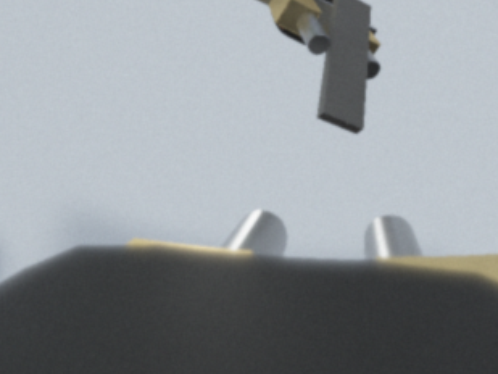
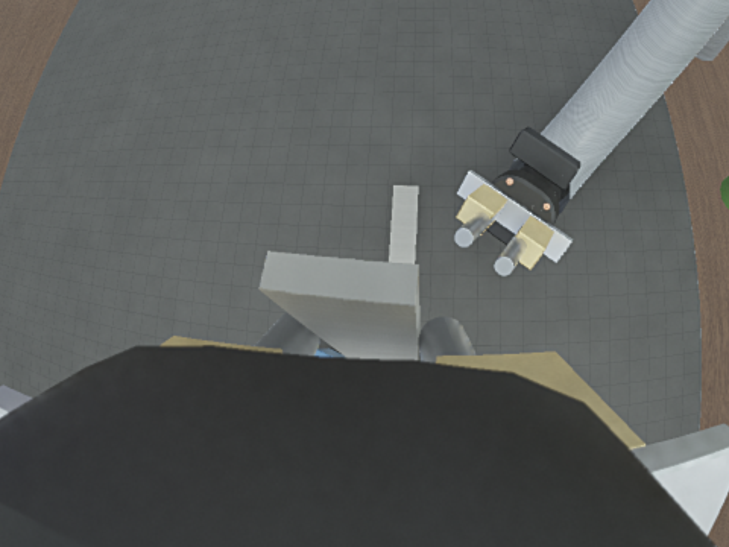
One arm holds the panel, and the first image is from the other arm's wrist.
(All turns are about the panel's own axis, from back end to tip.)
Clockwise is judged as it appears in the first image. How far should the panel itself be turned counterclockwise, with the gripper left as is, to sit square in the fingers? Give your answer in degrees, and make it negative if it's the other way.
-5
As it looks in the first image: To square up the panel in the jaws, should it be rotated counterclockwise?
No
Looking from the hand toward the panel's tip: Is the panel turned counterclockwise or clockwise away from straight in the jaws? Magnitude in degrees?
5 degrees clockwise
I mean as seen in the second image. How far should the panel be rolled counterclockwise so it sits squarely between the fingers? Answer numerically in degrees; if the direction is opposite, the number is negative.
5
